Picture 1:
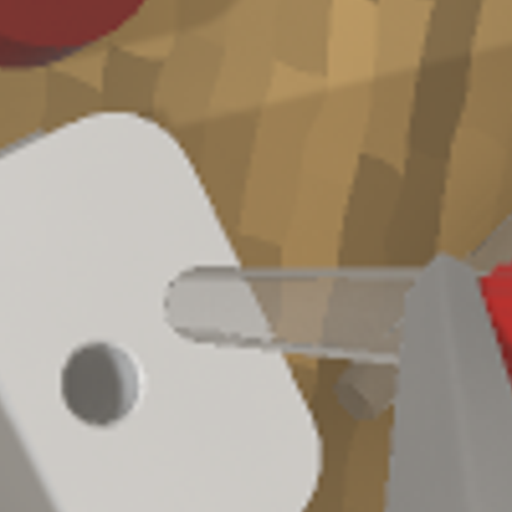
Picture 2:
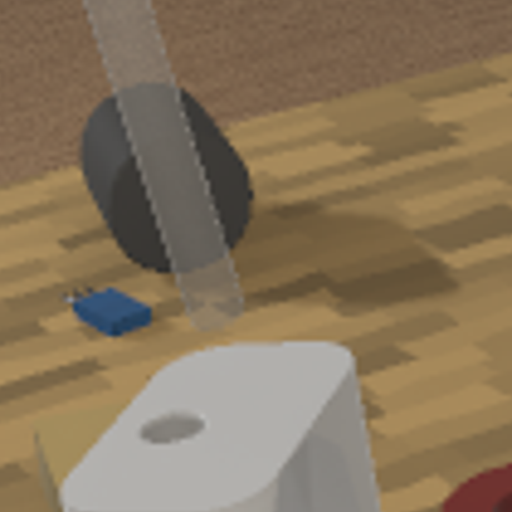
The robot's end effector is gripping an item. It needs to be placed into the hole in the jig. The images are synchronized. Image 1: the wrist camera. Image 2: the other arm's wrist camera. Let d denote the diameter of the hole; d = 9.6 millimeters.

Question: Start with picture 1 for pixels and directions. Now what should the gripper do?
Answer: Tilt the item's back end 5° up in the image and 2° farther from the camera, pivoting on its tip. Move the item 8 mm down in the image and 7 mm closer to the camera. Then guide it straight in.
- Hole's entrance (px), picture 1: [103, 383]
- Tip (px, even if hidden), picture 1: [197, 304]
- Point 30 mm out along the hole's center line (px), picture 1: [198, 374]
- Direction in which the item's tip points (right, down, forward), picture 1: [-0.32, -0.05, 0.95]
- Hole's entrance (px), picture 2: [173, 426]
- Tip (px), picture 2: [219, 317]
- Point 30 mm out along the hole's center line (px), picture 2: [130, 243]
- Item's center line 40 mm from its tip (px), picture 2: [136, 63]
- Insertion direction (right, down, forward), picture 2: [0.23, 0.85, 0.47]
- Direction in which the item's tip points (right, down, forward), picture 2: [0.32, 0.81, 0.49]
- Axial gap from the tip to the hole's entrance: 16 mm
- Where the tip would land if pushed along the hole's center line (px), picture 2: [239, 410]
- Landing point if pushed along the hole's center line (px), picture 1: [148, 313]
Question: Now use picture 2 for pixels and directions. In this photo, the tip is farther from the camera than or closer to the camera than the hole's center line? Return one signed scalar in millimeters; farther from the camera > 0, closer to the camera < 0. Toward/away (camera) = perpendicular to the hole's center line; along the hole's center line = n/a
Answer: 0
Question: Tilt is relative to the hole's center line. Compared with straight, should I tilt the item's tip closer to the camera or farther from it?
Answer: Closer to the camera.
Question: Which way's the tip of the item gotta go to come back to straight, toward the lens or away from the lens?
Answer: Toward
